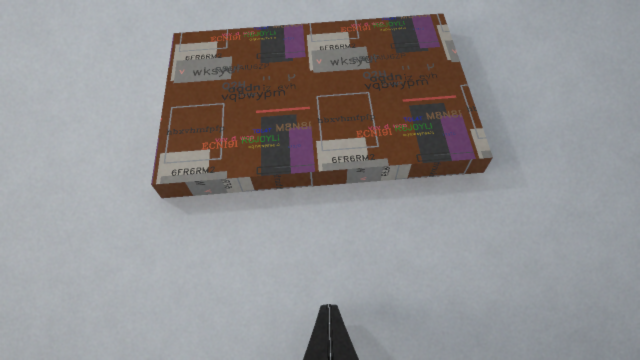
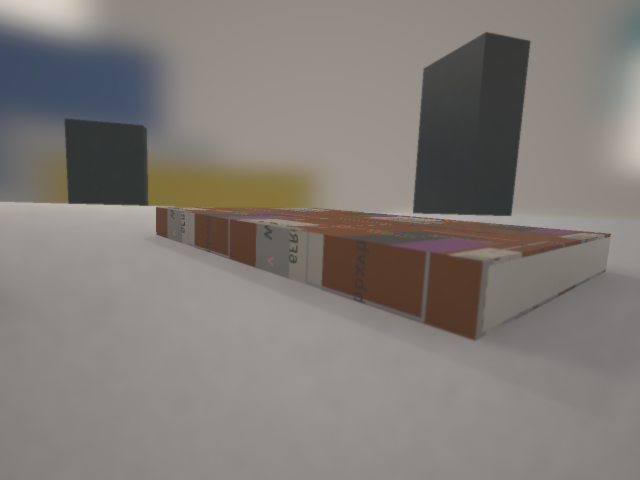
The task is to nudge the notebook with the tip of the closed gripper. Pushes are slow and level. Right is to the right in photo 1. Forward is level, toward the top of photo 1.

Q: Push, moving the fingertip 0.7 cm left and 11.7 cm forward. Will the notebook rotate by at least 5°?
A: No

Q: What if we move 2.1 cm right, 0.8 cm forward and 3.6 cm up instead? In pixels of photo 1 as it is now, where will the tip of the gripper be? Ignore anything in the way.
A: (392, 254)

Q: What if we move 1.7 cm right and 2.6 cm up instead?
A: (378, 289)
